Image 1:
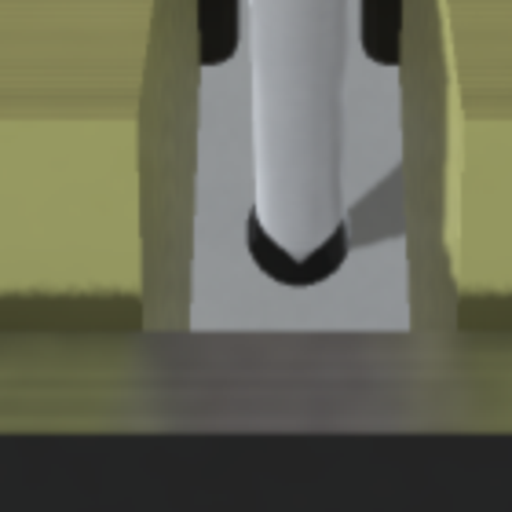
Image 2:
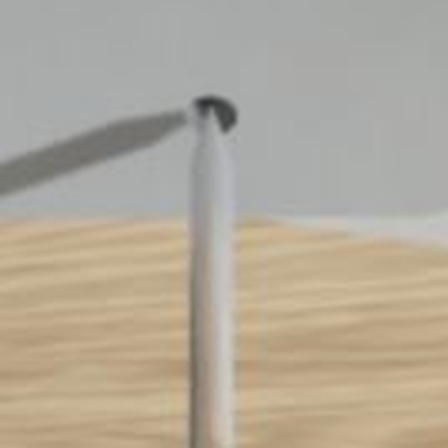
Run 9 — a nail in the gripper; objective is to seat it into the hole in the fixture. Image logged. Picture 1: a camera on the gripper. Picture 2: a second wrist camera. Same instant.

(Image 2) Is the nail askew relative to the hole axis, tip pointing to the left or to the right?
left
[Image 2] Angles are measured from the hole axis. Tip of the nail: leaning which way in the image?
Left
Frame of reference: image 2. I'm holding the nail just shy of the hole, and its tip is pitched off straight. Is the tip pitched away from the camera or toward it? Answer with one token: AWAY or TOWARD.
TOWARD
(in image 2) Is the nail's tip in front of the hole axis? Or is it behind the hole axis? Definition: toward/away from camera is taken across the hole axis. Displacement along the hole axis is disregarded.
in front
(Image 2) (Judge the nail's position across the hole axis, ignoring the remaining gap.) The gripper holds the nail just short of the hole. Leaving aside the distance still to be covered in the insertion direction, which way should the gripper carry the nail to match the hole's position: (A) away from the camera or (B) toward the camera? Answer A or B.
A
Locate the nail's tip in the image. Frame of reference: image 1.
(299, 256)
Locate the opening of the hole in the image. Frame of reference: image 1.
(299, 232)
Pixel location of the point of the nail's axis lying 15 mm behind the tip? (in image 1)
(299, 131)
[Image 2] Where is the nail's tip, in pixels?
(210, 109)
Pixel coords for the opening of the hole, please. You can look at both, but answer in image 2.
(211, 116)
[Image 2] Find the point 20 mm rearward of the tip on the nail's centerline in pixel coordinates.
(210, 302)
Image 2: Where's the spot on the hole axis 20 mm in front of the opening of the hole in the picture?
(204, 279)
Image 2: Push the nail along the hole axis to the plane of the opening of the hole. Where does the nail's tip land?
(210, 107)
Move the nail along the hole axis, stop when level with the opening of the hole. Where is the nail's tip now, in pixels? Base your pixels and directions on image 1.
(299, 256)
